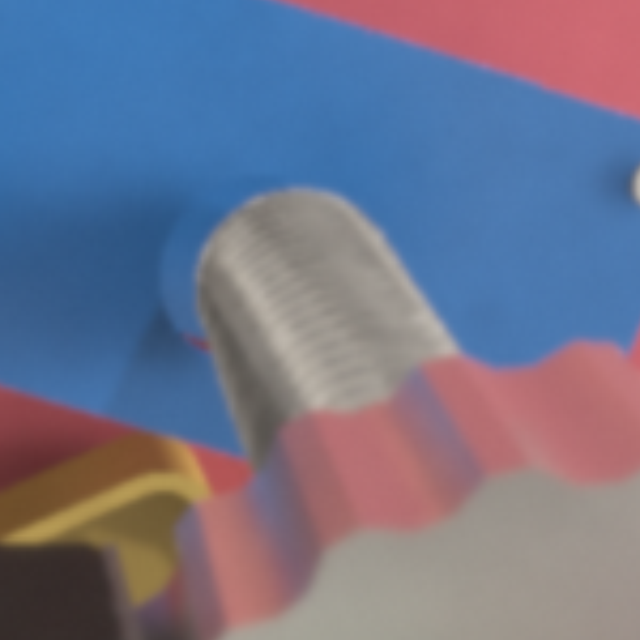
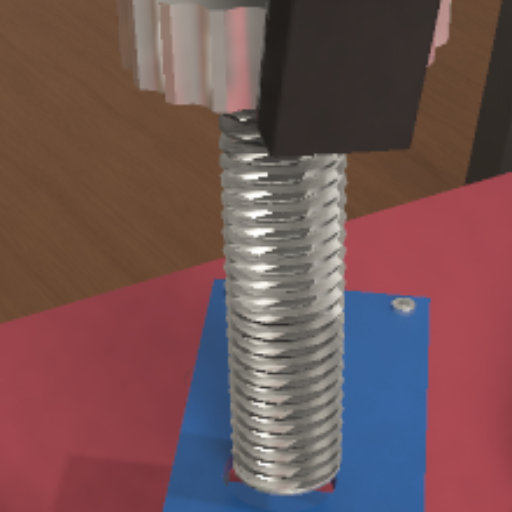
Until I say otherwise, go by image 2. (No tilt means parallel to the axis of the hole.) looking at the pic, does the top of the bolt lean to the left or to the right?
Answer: left
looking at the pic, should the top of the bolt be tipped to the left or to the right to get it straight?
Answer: right
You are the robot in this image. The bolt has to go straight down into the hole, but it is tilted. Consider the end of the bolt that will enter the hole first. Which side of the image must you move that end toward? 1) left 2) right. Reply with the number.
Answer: 1
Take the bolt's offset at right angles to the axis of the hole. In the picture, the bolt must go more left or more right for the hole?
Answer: More left
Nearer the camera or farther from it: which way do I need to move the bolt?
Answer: Farther from it.
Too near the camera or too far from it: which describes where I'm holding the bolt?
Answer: Too near the camera.
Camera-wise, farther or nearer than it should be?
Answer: Nearer
